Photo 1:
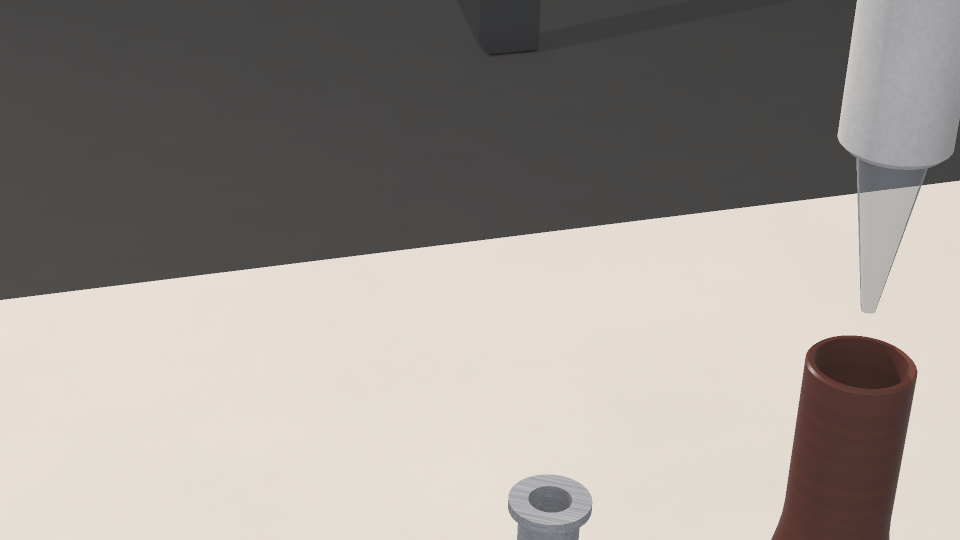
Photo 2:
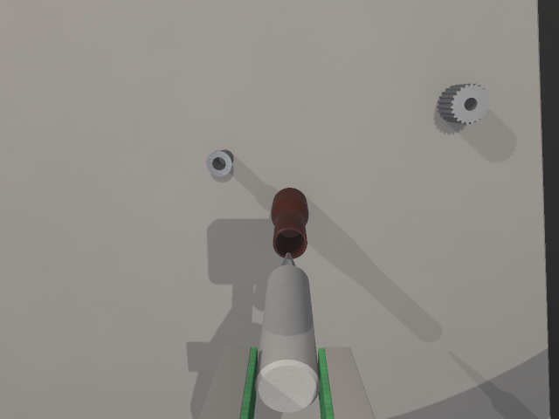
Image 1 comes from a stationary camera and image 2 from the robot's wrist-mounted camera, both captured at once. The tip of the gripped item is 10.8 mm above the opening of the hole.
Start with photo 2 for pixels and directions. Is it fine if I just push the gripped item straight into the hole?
Yes. It's lined up and straight, so guide it straight in.
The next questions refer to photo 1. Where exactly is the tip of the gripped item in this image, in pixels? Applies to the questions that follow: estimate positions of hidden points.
(868, 310)
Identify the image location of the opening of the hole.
(861, 362)
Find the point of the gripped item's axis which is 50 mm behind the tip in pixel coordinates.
(916, 11)
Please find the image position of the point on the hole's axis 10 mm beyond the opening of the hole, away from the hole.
(870, 309)
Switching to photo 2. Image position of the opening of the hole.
(290, 243)
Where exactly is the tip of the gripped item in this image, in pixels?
(288, 254)
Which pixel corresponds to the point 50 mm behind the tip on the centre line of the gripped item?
(288, 312)
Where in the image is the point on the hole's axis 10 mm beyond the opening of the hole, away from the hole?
(290, 251)
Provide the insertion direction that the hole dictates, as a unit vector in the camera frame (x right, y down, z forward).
[0.00, -0.29, 0.96]
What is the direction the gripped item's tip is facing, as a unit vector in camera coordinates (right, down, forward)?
[0.00, -0.29, 0.96]
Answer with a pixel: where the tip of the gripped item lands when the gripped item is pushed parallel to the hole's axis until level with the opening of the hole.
(288, 246)
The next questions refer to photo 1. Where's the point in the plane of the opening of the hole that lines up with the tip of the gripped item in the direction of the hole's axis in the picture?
(858, 367)
